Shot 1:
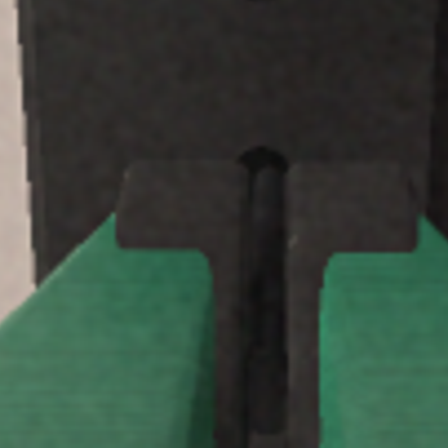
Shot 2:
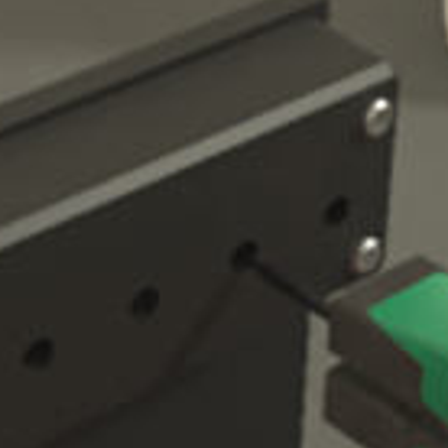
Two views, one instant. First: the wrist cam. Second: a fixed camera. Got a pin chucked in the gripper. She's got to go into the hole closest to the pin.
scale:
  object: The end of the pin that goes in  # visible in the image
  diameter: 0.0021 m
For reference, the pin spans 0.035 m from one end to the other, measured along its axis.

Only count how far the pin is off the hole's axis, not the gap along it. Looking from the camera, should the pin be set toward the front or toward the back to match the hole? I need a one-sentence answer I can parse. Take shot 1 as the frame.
It should be set toward the back.
